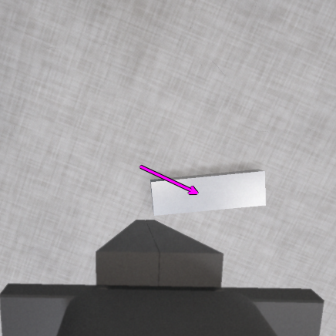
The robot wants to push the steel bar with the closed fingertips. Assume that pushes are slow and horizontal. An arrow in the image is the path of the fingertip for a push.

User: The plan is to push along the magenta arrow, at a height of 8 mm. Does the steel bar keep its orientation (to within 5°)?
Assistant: No.
